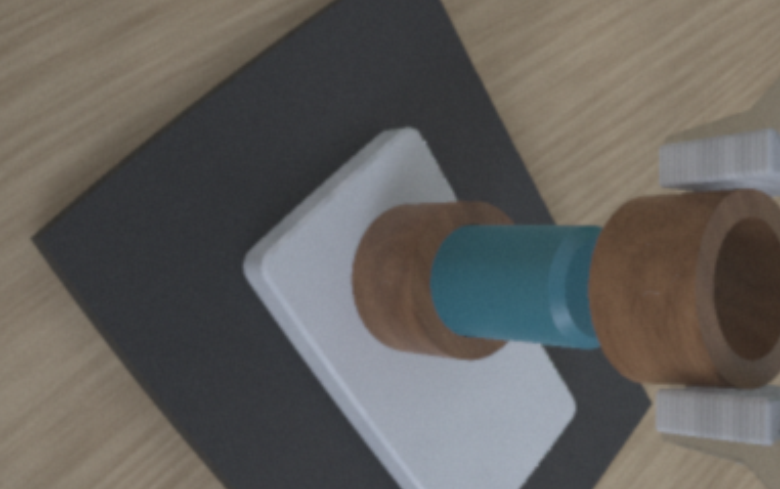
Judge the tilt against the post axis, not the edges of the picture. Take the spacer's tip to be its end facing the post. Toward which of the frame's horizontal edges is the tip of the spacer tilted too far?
Toward the bottom edge
